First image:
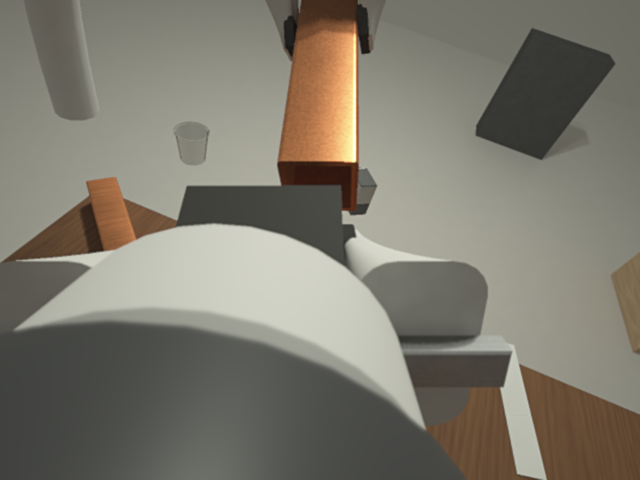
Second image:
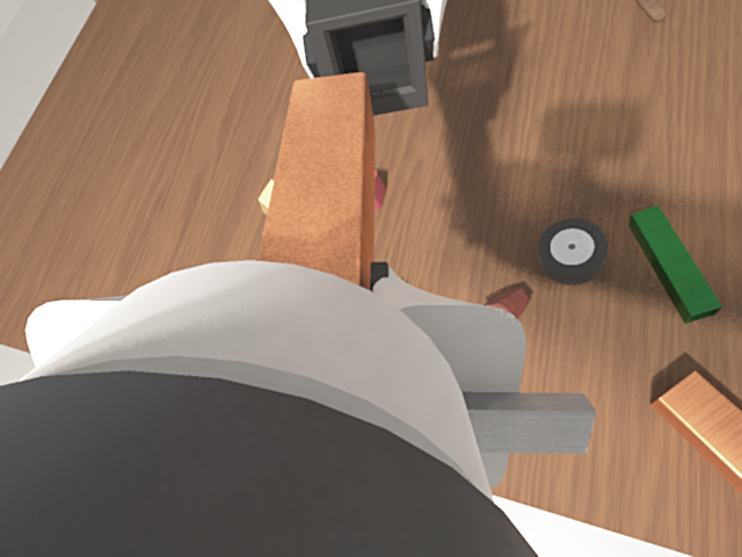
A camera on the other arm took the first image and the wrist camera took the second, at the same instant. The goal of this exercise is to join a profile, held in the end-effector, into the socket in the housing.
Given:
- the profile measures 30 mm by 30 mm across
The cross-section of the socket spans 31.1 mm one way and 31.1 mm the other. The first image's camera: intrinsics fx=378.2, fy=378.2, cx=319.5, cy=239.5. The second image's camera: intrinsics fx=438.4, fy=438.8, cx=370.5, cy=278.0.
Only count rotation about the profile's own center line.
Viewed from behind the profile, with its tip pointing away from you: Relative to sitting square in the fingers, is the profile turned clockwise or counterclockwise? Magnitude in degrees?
Counterclockwise, 7.8°
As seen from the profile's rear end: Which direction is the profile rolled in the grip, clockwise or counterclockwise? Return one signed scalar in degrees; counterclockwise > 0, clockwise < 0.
7.8
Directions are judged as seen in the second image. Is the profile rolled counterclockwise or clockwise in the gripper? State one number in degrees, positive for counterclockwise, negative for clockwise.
7.8
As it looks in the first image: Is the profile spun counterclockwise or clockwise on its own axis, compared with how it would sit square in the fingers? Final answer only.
Clockwise
